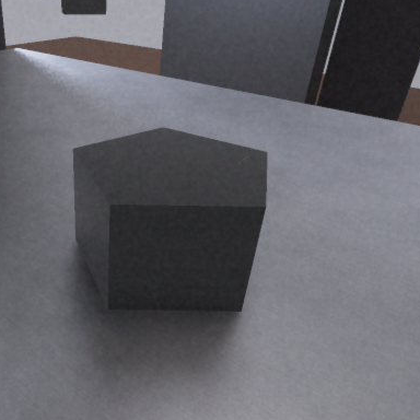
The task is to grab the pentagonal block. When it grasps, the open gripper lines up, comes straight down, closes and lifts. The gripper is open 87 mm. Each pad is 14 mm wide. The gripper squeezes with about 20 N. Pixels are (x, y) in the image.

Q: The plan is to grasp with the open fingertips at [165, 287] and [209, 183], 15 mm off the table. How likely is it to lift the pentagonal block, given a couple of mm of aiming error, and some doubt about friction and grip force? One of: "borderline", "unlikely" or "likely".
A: likely
